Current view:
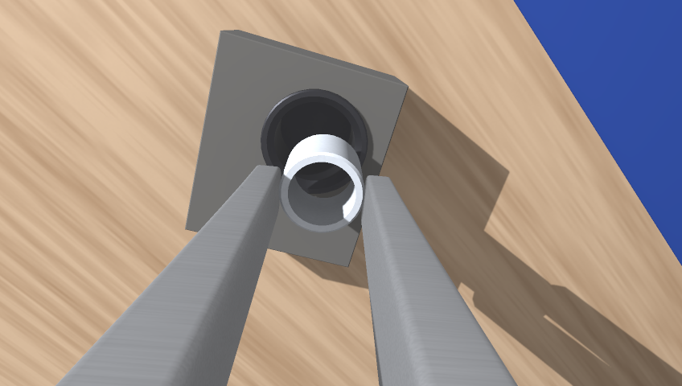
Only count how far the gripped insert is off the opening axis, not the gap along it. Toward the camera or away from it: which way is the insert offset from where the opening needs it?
Away

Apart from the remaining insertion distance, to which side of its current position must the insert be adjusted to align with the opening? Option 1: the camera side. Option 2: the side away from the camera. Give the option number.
1

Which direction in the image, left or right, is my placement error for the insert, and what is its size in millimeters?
Right, 3 mm

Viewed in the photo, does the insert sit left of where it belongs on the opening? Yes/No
No

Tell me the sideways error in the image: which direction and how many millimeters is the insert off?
Right, 3 mm
